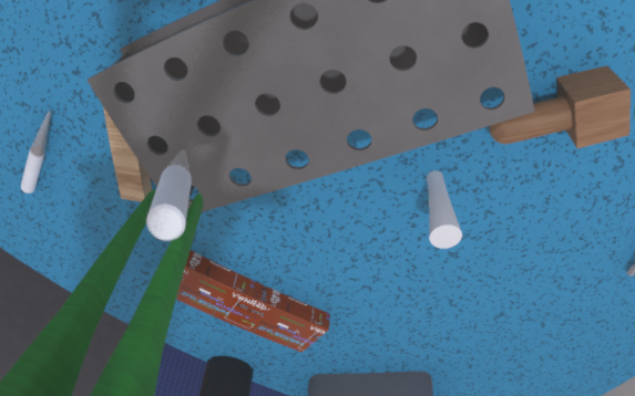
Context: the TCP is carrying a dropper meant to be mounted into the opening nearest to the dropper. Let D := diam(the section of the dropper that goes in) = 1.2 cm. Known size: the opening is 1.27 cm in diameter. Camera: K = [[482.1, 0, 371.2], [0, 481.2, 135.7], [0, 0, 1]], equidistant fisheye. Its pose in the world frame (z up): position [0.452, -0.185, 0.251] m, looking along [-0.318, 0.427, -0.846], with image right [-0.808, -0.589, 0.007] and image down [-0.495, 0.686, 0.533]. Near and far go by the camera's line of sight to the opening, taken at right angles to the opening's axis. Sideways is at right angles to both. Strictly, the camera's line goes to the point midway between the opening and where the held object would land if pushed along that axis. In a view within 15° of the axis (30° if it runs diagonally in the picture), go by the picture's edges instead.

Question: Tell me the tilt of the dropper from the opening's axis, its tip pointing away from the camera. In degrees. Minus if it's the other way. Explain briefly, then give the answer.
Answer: If it were straight, the dropper would be seen about 40° from end-on
It's seen about 15° from end-on
Its tail end leans 40 - 15 = 25° nearer to the camera, so its tip points further from the camera
Final answer: 25
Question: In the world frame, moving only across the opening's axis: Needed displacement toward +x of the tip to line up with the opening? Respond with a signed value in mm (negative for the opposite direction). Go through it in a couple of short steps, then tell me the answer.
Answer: Move to the right ≈ 5.2 mm, along [-1.00, -0.02, 0.00]
Move further from the camera ≈ -1.5 mm, along [-0.02, 1.00, 0.00]
x: 5.2 × -1.0 + -1.5 × -0.02 = -5.2 mm
Final answer: -5.2
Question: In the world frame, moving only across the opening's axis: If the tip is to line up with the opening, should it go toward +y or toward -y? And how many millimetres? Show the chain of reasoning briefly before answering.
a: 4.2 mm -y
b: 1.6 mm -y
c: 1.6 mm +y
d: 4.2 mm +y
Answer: Move to the right ≈ 5.2 mm, along [-1.00, -0.02, 0.00]
Move further from the camera ≈ -1.5 mm, along [-0.02, 1.00, 0.00]
y: 5.2 × -0.02 + -1.5 × 1.0 = -1.6 mm
Final answer: b
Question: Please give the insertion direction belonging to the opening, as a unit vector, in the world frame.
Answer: [0.00, 0.00, -1.00]
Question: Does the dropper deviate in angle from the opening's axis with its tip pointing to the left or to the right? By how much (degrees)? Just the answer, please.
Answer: 4° left
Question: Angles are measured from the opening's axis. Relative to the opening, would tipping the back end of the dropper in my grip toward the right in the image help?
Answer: No
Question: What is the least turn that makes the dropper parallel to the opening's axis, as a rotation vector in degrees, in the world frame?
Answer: [-25, 4, 0]
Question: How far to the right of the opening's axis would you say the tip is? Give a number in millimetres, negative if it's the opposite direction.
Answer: -5.2
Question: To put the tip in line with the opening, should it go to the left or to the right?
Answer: Right
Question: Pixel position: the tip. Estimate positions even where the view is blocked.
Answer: (183, 152)
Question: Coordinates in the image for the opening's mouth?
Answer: (208, 126)
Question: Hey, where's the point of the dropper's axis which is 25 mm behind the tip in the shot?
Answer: (179, 167)
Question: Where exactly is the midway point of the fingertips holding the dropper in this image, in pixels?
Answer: (177, 195)
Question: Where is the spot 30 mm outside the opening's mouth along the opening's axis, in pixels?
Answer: (191, 159)
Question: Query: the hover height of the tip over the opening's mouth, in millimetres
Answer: 26.5
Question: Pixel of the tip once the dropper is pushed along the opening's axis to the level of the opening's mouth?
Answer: (199, 123)
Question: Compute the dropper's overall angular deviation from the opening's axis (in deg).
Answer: 25
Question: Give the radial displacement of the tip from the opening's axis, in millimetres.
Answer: 5.4
